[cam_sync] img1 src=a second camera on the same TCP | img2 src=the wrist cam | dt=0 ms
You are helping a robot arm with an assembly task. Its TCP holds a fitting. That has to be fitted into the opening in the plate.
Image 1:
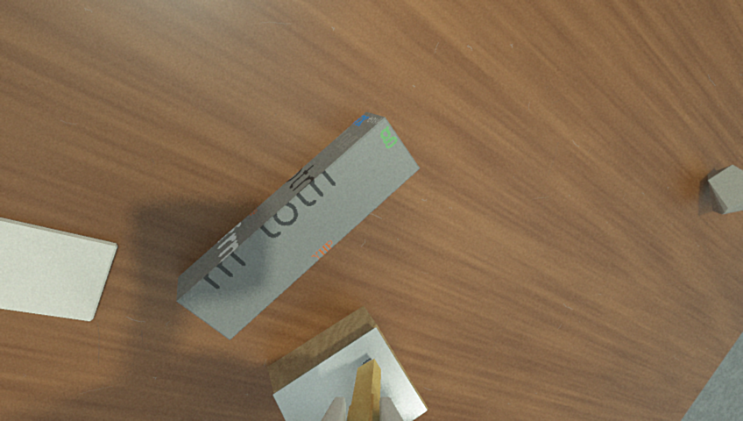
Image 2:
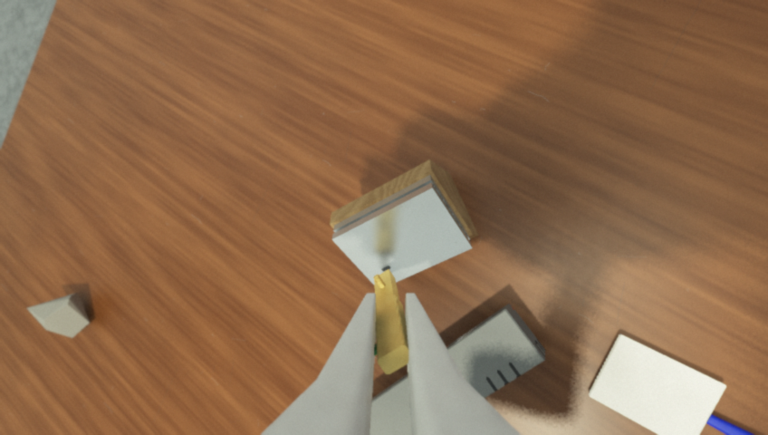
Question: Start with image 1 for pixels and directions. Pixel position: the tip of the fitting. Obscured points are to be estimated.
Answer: (370, 362)

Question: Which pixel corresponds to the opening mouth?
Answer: (367, 362)

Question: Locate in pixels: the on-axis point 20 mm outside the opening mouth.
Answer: (367, 362)

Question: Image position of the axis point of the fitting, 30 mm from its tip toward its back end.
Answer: (365, 401)

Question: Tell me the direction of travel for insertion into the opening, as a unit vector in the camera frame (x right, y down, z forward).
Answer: [0.01, 0.35, 0.94]

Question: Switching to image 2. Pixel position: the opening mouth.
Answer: (386, 268)

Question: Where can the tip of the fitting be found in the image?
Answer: (383, 273)

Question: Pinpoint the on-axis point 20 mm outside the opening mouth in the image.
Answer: (386, 302)

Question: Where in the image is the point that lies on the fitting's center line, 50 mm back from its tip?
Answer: (391, 328)

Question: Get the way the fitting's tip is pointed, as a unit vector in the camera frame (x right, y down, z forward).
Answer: [-0.07, -0.25, 0.97]

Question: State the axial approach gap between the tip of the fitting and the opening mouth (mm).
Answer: 2.6 mm

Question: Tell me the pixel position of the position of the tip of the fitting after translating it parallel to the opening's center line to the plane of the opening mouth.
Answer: (383, 269)

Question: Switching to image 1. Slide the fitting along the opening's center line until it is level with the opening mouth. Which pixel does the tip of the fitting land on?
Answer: (370, 362)

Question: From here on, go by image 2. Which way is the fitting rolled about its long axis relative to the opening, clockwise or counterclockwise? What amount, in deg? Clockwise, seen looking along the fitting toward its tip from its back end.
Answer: Clockwise, 1 degree

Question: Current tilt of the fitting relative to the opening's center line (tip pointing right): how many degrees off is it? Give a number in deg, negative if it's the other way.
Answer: -3

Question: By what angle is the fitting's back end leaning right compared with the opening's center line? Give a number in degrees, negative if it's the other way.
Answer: +3

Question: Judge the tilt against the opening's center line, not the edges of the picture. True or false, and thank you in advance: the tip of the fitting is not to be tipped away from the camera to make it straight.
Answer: True

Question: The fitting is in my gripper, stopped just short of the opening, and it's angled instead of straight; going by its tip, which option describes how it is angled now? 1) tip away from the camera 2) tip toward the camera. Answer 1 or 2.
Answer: 1

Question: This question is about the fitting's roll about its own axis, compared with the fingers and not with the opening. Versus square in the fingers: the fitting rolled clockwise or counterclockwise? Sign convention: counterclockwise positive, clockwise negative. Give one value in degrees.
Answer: +32

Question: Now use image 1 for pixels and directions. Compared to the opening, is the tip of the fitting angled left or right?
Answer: Right.

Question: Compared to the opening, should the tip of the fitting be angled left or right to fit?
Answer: Left.
